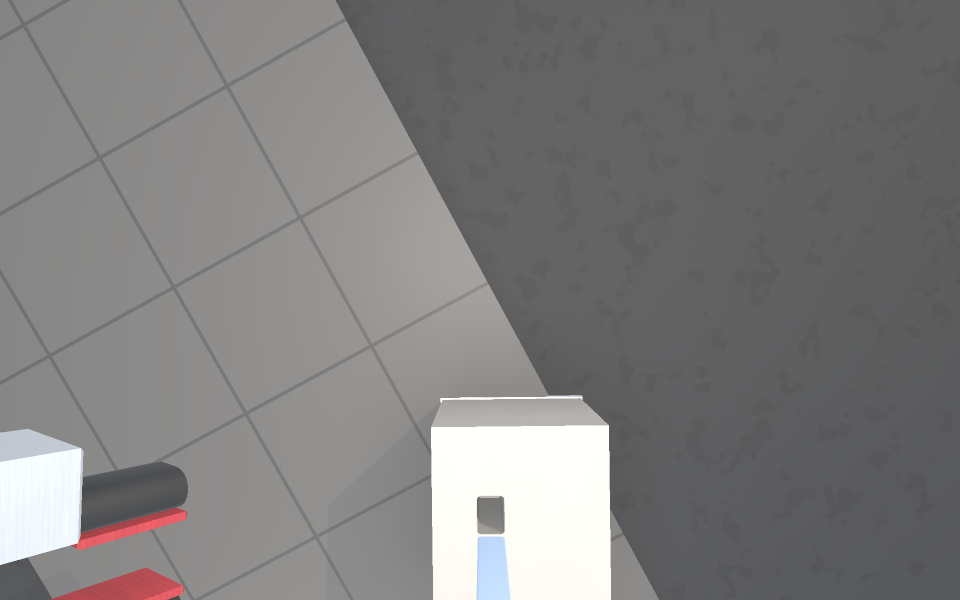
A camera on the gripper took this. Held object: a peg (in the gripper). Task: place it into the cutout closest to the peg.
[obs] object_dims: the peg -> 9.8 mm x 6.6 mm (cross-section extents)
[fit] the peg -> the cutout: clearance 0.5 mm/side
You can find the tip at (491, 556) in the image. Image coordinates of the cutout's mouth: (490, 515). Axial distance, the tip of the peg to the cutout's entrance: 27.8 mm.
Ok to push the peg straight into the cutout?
No. Move the peg 1.8 mm to the near side. Then guide it straight in.

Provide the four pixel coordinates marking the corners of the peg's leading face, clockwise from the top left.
(477, 536), (504, 536), (504, 576), (477, 576)

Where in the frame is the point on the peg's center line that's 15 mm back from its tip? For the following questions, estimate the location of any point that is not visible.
(492, 580)

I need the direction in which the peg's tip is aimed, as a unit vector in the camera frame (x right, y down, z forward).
[0.01, 0.00, 1.00]

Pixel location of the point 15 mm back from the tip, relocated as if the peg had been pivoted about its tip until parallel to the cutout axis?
(492, 580)

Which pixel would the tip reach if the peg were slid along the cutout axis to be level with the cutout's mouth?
(490, 521)
